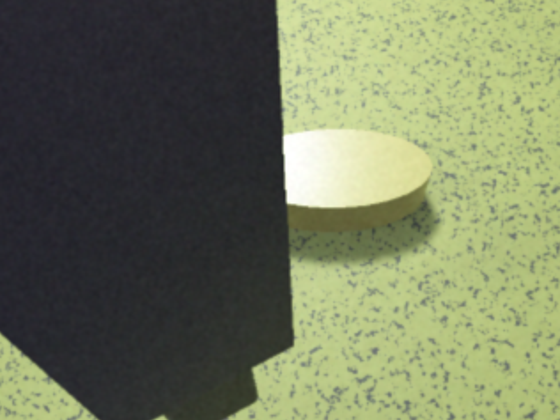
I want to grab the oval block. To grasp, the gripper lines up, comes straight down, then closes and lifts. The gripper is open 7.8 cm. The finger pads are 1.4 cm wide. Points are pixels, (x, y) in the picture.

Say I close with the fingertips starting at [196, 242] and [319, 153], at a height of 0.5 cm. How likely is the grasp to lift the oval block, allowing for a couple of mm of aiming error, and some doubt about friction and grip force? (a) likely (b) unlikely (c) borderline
b
